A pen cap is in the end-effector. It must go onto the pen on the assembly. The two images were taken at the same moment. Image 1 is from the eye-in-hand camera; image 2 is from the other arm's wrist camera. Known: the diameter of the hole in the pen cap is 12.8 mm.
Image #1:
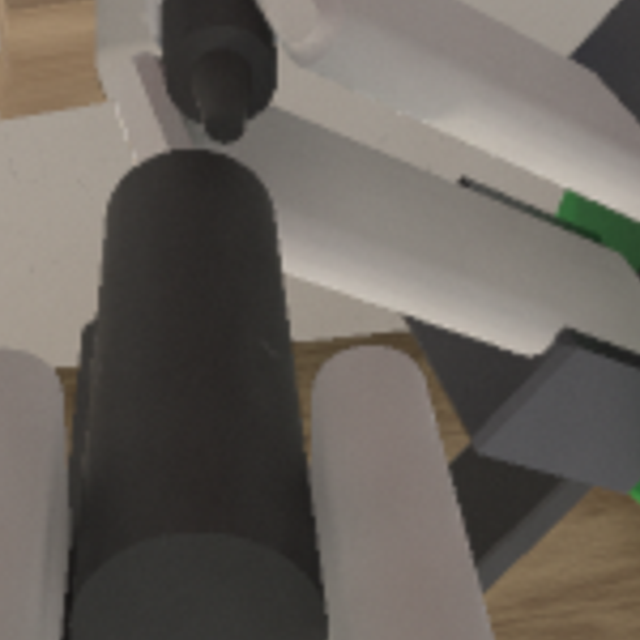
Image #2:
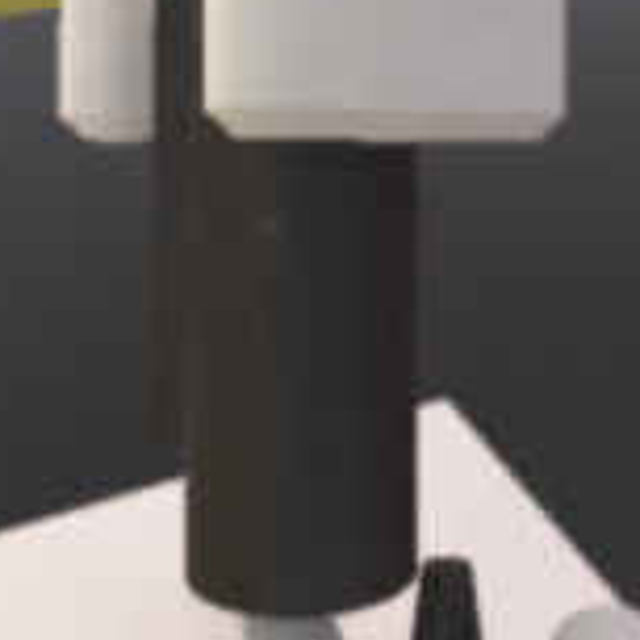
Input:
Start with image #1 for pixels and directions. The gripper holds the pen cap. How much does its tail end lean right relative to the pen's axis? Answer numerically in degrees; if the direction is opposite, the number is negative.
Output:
0

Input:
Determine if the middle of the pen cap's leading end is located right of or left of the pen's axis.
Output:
Left

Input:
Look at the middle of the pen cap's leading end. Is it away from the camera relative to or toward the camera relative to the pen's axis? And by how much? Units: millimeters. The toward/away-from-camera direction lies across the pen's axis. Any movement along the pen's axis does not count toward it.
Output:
Away, 9.0 mm
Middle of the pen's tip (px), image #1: [224, 126]
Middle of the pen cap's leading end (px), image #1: [190, 220]
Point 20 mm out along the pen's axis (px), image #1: [235, 276]
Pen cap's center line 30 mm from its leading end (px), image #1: [196, 496]
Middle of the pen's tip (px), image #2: [446, 564]
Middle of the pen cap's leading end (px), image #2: [302, 576]
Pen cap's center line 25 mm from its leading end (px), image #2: [304, 184]
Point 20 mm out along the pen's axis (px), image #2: [448, 261]
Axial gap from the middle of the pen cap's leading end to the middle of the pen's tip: 0.2 mm
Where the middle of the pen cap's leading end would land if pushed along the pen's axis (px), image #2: [302, 578]
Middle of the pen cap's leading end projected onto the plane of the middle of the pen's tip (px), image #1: [190, 219]

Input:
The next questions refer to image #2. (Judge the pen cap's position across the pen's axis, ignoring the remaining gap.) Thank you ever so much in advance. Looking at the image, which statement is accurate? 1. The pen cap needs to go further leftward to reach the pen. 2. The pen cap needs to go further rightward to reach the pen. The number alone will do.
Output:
2

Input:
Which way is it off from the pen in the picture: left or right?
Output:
Left

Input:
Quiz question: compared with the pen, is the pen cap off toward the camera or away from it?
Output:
Toward it
